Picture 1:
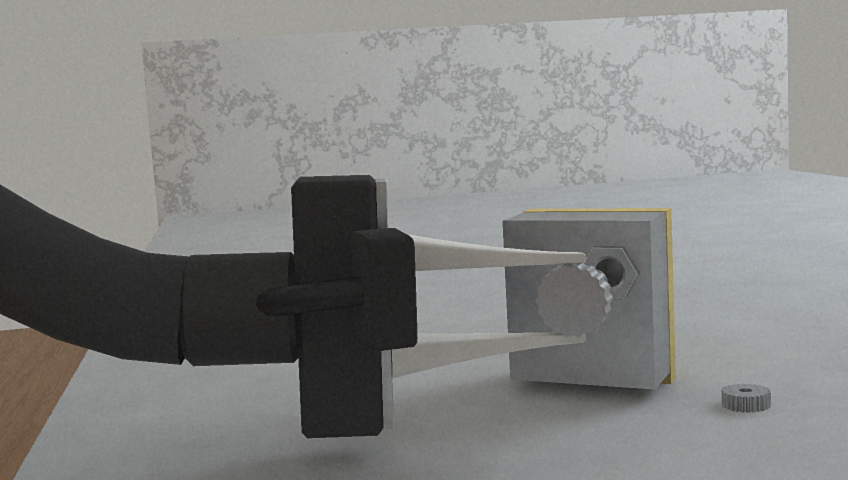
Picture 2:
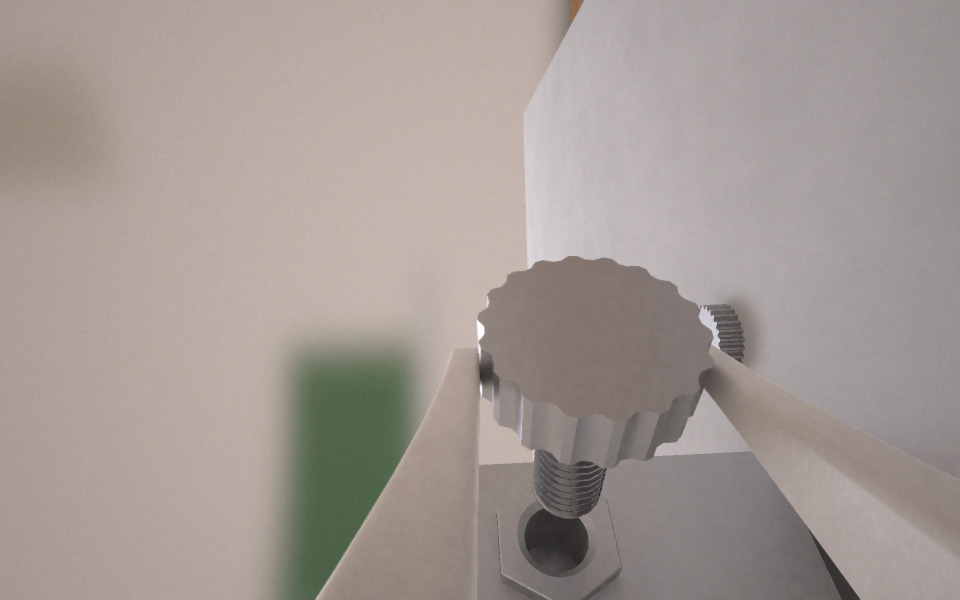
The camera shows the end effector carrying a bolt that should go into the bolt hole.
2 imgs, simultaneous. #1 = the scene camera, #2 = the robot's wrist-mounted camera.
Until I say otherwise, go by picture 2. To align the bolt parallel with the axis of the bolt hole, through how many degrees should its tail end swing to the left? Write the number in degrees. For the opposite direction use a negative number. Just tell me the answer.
-1

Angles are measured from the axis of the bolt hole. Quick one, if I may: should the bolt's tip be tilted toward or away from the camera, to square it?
Away

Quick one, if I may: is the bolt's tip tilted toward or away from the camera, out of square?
Toward

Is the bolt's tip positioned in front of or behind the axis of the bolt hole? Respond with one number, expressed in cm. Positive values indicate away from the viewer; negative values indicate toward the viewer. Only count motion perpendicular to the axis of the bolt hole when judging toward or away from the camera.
0.0
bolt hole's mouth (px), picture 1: [607, 273]
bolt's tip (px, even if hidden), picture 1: [594, 282]
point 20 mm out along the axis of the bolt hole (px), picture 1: [598, 280]
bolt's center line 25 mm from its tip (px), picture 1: [583, 291]
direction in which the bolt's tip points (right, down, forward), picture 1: [0.38, -0.16, 0.91]
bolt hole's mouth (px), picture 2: [557, 534]
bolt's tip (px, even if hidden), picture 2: [565, 487]
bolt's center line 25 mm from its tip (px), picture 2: [576, 422]
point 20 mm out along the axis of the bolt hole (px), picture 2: [563, 500]
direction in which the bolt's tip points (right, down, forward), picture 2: [0.02, 0.75, 0.66]
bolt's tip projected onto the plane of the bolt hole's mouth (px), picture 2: [556, 534]
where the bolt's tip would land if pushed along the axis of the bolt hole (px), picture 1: [607, 273]

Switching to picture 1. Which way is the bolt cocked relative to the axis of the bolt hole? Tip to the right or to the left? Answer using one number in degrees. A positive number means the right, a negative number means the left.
-3

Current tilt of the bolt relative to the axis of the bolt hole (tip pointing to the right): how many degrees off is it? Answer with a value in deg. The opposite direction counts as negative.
-3
